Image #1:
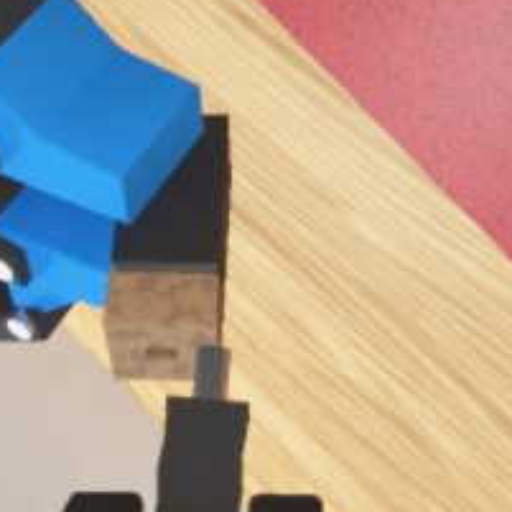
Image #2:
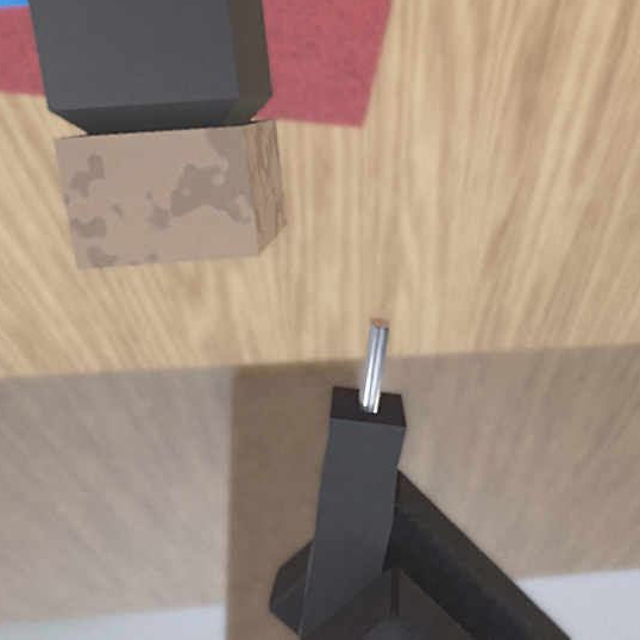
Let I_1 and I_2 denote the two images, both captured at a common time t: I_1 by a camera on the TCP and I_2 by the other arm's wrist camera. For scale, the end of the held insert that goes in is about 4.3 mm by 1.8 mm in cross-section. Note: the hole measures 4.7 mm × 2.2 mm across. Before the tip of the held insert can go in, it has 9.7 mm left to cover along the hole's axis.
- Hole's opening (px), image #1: (163, 353)
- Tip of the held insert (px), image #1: (214, 349)
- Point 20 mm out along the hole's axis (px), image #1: (151, 478)
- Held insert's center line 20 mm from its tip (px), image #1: (198, 506)
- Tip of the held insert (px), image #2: (380, 322)
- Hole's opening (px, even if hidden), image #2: (194, 244)
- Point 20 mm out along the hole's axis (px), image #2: (227, 478)
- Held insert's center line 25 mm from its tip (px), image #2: (343, 572)
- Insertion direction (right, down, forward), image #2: [-0.06, -0.96, -0.26]
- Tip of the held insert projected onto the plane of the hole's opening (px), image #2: (370, 216)
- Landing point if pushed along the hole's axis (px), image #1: (218, 288)
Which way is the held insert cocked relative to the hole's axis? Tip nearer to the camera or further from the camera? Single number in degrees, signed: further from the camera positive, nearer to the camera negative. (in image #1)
-13
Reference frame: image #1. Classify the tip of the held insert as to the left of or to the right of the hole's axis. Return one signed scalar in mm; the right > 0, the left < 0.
6.5
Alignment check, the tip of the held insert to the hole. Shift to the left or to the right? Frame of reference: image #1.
Left
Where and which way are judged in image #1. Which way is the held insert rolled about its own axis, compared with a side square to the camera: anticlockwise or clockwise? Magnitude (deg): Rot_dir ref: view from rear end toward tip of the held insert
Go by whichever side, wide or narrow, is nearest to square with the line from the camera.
Hard to tell from this view: probably between 11° clockwise and 21° anticlockwise. I'd look again from closer, or from another side.
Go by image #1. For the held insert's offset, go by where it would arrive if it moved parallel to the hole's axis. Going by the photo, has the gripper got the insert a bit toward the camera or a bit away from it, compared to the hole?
A bit toward the camera, 14.4 mm.
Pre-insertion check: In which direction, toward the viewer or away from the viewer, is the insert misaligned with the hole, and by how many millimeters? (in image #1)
Toward the viewer, 14.4 mm
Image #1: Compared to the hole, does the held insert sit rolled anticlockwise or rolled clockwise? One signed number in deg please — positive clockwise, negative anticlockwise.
3
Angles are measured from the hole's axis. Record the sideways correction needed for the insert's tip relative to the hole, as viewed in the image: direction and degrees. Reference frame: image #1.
Left, 2°
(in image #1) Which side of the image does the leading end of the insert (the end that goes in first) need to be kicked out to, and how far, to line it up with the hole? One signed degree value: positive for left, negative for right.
2°
